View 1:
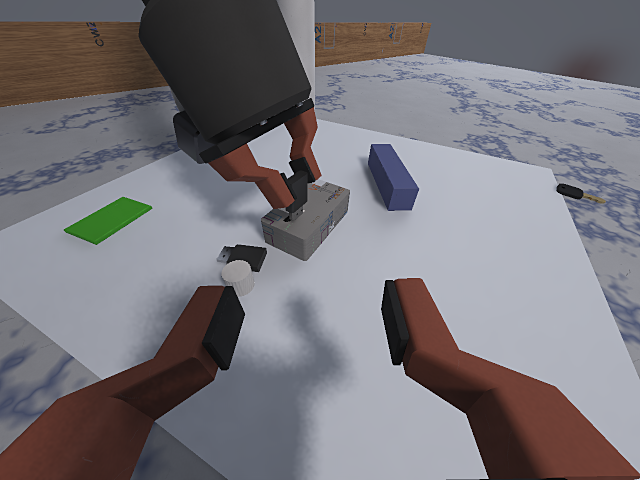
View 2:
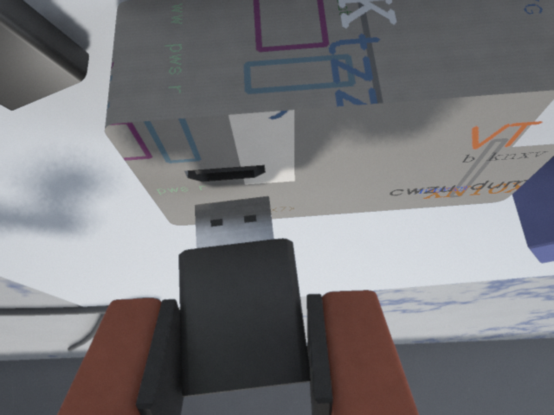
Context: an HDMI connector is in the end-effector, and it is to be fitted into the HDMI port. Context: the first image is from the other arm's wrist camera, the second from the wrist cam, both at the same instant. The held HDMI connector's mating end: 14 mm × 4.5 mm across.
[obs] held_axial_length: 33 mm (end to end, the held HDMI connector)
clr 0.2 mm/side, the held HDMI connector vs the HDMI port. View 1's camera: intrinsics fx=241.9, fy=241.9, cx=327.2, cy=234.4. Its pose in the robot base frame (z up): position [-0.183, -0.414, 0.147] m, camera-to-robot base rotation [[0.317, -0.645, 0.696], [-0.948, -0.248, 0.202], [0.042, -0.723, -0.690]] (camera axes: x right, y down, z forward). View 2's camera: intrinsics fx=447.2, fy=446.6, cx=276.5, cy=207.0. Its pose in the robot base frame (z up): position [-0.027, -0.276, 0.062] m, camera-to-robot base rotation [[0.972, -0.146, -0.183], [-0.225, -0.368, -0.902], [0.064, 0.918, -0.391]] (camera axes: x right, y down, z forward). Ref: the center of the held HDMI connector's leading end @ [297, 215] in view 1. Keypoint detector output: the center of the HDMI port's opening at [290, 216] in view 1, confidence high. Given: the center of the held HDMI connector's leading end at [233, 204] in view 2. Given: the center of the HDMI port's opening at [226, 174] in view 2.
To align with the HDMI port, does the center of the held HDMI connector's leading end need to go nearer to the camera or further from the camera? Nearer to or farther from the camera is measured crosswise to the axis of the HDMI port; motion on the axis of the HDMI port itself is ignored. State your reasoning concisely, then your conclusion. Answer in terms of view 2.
View 2: tip at [233, 204], HDMI port at [226, 174]
View 1: tip at [297, 215], HDMI port at [290, 216]
Let g be the gap along the axis, d the offset away from view 2's camera, and s the offset to the right in view 2
s ≈ 1.2 mm
In view 2 it looks 5.8 mm out along the axis: 0.89 g + 0.46 d = 5.8
In view 1 it looks 0.7 mm out along the axis: 0.77 g - 0.45 d + 0.44 s = 0.7
Solving: g = 3.6 mm, d = 5.7 mm
So: nearer
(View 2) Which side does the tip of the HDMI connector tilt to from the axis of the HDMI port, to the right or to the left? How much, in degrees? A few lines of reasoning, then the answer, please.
Tip at [233, 204]
30 mm back along its center line: [246, 370]
If it were straight, that would be at [238, 370]
The difference has a component of 8.5 px to the right
At about 6.1 px/mm, that's 8.5 / 6.1 = 1.4 mm
Its back end leans asin(1.4 / 30) = 3° that way, so its tip points to the left
So: 3° left
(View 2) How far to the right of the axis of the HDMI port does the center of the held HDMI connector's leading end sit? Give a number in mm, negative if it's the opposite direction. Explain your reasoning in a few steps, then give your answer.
Tip at [233, 204], HDMI port at [226, 174]
Gap along the axis ≈ 3.5 mm
Pushed straight in, it lands at [232, 187]
Its miss has a component of 6.4 px to the right
Scale that way ≈ 5.35 px/mm
Offset = 6.4 / 5.35 = 1.2 mm
So: 1.2
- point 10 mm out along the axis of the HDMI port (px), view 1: [290, 206]
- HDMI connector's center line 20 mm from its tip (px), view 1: [296, 193]
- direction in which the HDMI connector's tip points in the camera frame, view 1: [-0.07, 0.75, 0.66]
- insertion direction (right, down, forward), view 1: [-0.04, 0.72, 0.69]
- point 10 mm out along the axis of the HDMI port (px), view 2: [227, 225]
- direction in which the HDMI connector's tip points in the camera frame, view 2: [-0.11, -0.91, 0.39]
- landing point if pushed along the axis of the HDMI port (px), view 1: [297, 219]
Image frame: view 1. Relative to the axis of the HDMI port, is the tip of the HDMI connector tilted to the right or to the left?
left
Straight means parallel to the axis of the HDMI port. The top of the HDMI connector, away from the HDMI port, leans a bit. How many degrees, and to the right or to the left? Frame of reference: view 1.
2° to the right
